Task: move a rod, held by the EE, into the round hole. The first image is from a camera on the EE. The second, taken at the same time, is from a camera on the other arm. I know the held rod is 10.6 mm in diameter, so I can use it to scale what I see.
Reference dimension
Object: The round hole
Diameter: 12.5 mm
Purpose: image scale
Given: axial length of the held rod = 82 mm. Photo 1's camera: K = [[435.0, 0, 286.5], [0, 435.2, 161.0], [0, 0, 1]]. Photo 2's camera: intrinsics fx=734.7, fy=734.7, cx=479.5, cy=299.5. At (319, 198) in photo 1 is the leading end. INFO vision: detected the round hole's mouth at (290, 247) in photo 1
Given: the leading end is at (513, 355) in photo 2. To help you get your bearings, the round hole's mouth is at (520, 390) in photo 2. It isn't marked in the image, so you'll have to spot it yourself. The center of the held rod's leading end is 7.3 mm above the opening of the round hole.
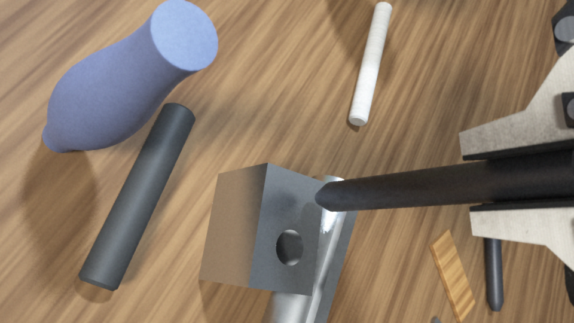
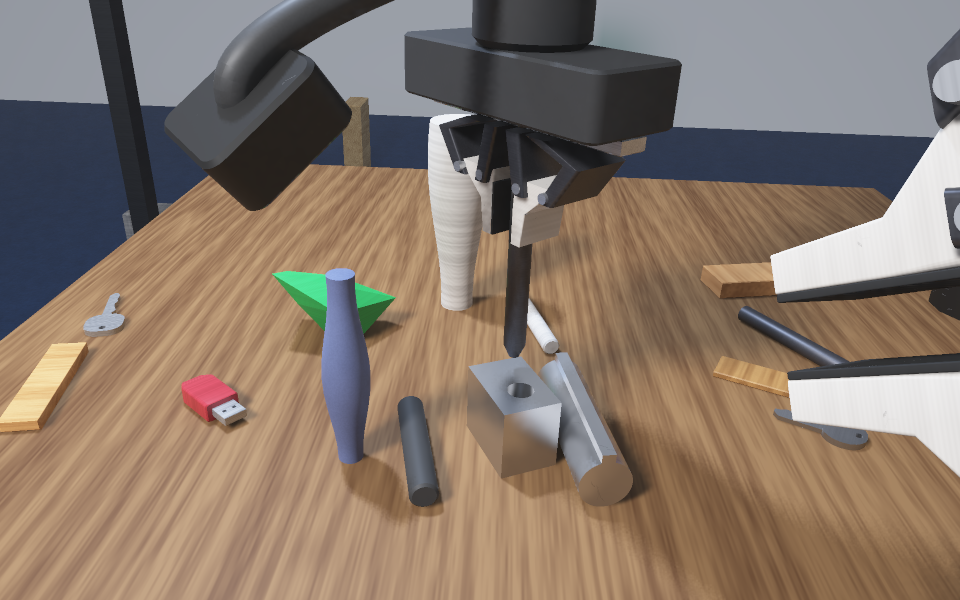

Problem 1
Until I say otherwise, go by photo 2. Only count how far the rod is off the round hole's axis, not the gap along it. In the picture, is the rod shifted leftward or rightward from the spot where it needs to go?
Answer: It's shifted leftward.

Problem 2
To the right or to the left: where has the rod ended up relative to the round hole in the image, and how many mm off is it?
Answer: To the left, 4 mm

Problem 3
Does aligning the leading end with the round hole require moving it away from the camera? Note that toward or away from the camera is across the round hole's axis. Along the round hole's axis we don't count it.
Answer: No

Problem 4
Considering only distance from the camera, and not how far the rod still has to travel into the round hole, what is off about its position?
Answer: It is too far from the camera
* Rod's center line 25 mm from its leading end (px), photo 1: (373, 192)
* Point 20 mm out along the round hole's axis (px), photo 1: (329, 248)
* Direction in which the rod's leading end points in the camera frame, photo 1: [-0.62, 0.13, 0.77]
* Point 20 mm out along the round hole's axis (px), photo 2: (523, 352)
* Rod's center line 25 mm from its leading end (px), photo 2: (516, 308)
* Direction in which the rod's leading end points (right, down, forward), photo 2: [-0.03, 0.89, 0.45]
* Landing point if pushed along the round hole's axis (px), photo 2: (513, 368)
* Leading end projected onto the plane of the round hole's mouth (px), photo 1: (306, 199)
